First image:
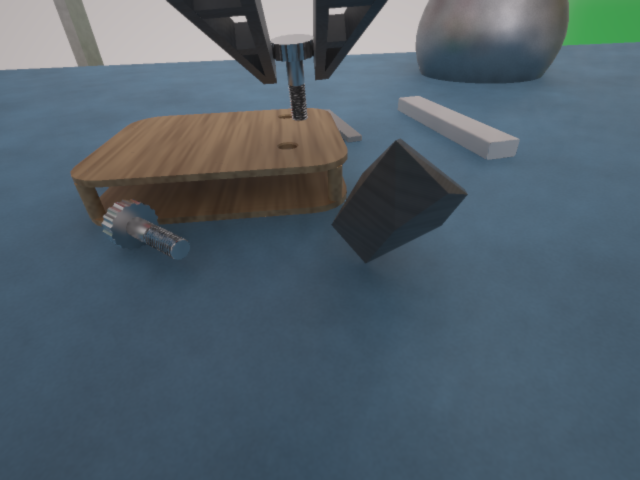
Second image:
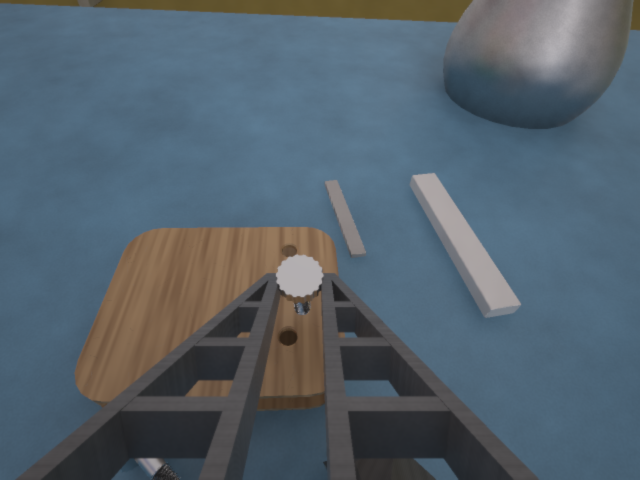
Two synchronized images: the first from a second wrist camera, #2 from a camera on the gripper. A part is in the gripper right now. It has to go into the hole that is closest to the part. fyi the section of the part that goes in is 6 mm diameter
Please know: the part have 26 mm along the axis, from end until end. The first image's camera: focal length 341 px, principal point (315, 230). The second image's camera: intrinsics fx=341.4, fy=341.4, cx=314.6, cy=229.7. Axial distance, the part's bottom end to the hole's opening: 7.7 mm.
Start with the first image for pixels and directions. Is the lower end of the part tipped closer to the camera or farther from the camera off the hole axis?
farther
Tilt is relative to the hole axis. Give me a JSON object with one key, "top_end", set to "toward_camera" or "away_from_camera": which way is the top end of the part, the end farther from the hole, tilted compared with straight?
{"top_end": "toward_camera"}
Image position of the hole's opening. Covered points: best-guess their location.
(287, 145)
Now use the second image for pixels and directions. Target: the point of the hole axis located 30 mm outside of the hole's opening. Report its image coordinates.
(285, 293)
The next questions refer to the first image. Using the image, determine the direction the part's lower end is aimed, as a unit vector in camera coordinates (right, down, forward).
[0.06, 0.76, 0.65]
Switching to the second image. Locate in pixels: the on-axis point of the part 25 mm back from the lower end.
(299, 277)
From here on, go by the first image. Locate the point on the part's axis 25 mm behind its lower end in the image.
(292, 43)
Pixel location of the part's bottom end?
(299, 118)
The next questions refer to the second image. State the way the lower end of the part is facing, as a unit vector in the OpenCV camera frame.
[0.00, 0.56, 0.83]
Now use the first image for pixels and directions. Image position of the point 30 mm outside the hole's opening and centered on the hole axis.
(280, 54)
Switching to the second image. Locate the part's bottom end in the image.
(302, 307)
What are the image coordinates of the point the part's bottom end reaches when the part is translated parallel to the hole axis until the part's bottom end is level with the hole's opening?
(302, 317)
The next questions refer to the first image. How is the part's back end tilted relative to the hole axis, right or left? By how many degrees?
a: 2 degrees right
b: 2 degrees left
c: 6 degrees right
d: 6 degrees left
b
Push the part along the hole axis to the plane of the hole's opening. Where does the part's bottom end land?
(301, 138)
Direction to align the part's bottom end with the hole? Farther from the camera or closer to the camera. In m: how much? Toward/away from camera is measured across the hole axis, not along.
closer, 0.0073 m
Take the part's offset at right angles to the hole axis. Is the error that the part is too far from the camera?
Yes
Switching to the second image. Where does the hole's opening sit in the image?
(288, 336)
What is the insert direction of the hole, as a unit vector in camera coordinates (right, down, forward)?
[-0.03, 0.67, 0.75]
